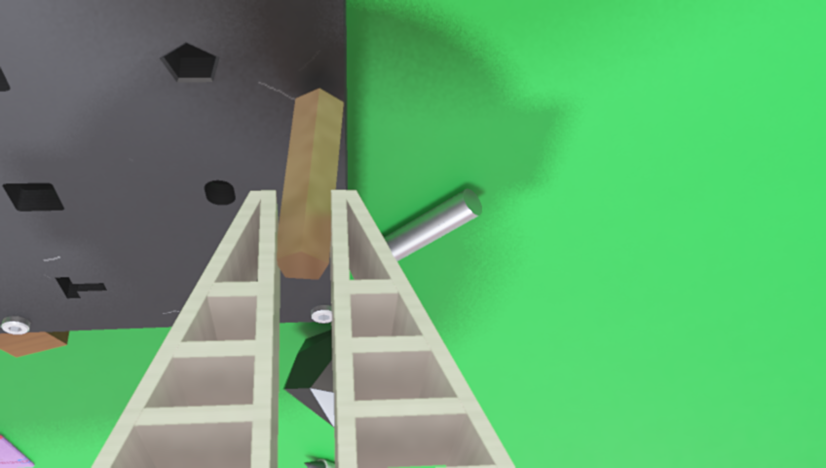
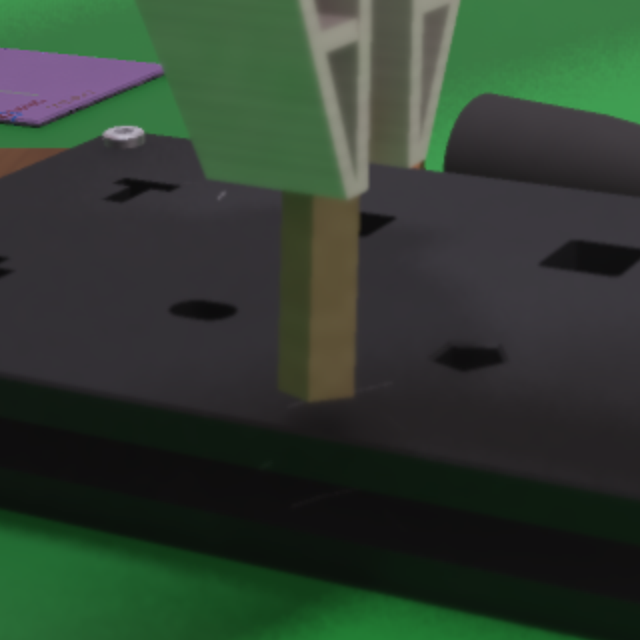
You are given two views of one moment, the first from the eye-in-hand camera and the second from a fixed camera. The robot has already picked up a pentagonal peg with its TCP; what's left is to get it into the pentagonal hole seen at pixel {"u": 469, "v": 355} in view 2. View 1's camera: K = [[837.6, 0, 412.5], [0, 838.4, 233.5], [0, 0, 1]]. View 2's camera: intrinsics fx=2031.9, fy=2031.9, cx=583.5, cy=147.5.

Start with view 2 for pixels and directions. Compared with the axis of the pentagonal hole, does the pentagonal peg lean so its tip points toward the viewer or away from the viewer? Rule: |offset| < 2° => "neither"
Toward

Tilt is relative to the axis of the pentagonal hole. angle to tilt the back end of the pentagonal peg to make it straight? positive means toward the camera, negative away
+4°

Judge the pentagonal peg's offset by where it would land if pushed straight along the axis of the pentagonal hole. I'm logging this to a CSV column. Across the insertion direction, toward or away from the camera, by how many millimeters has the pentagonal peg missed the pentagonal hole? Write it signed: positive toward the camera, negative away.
12.5

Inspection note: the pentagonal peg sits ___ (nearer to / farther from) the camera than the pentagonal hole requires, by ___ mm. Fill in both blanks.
Nearer to, 12.5 mm

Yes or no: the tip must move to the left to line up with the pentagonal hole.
No

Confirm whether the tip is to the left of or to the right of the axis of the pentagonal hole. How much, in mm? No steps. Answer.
14.4 mm left

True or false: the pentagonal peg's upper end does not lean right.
false

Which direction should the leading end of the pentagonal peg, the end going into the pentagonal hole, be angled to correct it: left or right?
right

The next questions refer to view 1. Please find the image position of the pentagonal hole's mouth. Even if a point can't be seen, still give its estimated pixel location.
(191, 64)

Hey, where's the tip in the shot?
(319, 105)

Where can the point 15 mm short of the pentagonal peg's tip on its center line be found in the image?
(310, 185)

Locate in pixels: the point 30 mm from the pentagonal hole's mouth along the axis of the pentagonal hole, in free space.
(174, 242)

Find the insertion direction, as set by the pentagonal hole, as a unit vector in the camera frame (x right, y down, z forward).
[-0.07, -0.84, 0.54]

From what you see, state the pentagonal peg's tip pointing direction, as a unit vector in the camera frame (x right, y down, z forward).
[0.02, -0.83, 0.56]

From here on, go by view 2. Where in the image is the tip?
(318, 388)

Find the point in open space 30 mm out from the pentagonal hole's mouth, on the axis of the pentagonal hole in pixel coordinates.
(464, 60)

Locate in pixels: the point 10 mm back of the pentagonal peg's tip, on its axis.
(321, 284)

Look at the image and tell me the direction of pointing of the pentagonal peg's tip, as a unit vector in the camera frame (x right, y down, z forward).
[-0.05, 0.98, 0.21]

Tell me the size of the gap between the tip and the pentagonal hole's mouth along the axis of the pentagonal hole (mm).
2.4

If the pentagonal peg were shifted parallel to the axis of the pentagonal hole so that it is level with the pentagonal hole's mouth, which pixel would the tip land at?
(319, 412)

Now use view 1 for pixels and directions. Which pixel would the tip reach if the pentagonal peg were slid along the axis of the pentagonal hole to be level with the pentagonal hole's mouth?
(319, 93)
